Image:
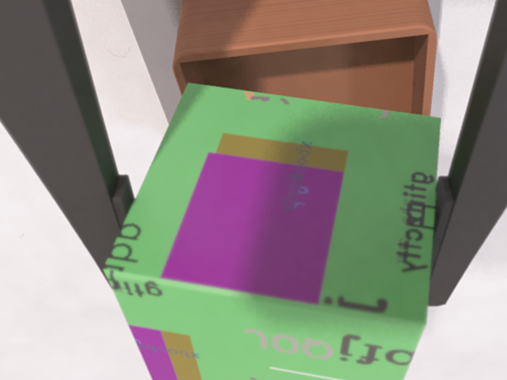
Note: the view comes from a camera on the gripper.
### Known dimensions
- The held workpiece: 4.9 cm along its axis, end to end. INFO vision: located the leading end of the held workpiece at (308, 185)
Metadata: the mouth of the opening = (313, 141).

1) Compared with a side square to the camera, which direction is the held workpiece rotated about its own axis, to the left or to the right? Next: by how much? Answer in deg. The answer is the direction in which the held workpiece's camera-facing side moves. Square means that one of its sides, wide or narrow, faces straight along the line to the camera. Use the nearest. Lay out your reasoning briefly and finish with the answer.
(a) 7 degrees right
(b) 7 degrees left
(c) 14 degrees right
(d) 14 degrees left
Across its leading end, its midline runs from (205, 170) to (414, 201)
Square to the camera, that would run from (205, 161) to (411, 210)
So it's rolled about 7° to the left
So: b
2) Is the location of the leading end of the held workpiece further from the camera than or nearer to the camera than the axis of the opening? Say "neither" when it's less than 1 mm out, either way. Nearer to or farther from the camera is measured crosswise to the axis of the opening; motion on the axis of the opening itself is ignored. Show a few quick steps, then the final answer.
Leading end at (308, 185), opening at (313, 141)
Gap along the axis ≈ 14.4 mm
Pushed straight in, it lands at (306, 143)
Its miss has a component of 2.0 px further from the camera
Scale that way ≈ 2.93 px/mm
Offset = 2.0 / 2.93 = 0.7 mm
So: neither
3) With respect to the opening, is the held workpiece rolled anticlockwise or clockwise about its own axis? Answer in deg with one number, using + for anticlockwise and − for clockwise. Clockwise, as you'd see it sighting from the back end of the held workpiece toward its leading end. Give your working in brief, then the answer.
Across its leading end, its midline runs from (205, 170) to (414, 201)
Matched to the opening, that would run from (208, 180) to (415, 192)
So it's rolled about 8° clockwise
So: -8
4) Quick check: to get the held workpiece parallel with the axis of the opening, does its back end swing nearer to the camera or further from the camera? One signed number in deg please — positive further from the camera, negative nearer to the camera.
1
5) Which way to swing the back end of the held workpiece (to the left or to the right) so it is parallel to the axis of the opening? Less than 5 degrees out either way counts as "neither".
Right
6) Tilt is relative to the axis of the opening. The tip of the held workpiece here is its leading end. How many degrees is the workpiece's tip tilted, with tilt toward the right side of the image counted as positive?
12°
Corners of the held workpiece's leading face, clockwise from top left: (192, 83), (437, 117), (397, 264), (215, 234)
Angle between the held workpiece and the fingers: 94 degrees
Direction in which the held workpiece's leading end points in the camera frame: [0.18, -0.81, 0.56]
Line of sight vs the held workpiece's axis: 48 degrees
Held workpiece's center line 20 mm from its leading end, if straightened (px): (311, 253)
